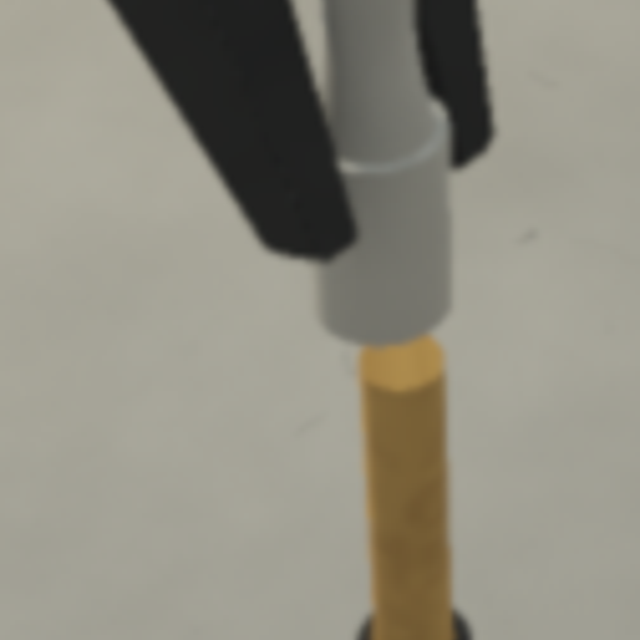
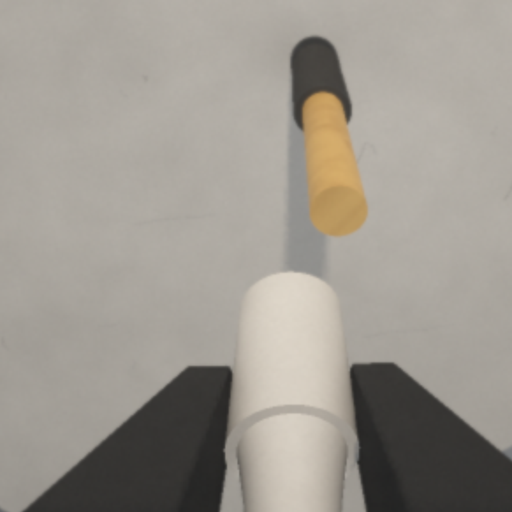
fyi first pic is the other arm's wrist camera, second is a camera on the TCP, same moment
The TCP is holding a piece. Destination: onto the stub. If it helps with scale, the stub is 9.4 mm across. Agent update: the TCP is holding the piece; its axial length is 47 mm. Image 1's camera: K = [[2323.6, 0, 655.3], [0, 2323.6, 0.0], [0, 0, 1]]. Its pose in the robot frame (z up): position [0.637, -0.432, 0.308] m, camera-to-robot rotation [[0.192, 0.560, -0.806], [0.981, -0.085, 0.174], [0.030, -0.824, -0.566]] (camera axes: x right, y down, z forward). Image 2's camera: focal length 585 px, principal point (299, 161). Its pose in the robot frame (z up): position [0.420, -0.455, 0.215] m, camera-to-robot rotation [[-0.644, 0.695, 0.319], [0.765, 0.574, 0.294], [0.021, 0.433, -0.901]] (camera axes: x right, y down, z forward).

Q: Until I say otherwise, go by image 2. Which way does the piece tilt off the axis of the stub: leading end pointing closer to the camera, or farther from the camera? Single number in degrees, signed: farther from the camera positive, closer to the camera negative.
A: 0
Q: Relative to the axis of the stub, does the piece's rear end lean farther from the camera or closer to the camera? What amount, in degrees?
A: 0°
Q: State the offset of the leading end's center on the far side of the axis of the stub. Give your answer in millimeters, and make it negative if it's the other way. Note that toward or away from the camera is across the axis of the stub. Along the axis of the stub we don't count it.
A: 5.1
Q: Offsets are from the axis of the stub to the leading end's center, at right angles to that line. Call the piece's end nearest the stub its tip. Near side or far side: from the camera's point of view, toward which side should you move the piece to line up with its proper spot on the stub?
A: Near side
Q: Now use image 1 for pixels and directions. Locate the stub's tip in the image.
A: (401, 359)
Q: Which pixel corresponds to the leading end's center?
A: (382, 300)
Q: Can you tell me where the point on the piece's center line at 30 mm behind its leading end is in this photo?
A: (370, 58)
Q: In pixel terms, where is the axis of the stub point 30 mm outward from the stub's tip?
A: (392, 139)
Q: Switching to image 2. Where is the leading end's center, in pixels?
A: (290, 312)
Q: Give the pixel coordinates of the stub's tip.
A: (338, 211)
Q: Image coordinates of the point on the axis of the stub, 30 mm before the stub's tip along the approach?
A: (360, 345)
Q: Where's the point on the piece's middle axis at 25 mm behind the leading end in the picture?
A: (292, 480)
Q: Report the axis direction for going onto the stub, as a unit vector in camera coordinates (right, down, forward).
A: [-0.02, -0.43, 0.90]
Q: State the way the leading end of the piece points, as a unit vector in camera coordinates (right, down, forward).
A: [-0.02, -0.43, 0.90]
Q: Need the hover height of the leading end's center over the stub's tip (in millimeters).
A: 17.2 mm
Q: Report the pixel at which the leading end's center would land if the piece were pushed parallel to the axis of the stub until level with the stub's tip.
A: (289, 242)
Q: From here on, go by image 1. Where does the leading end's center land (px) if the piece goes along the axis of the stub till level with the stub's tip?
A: (388, 424)
